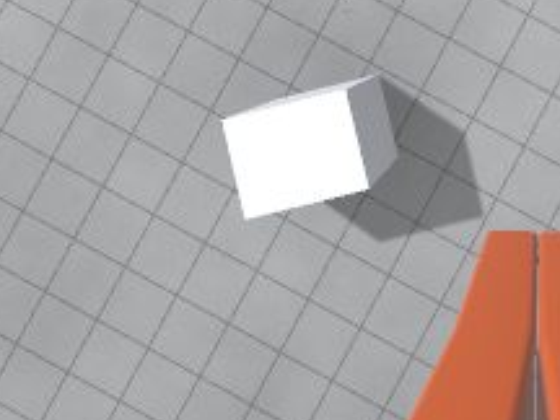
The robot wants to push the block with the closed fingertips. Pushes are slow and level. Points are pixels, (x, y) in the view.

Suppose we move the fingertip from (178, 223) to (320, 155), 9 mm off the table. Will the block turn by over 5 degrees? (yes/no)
yes
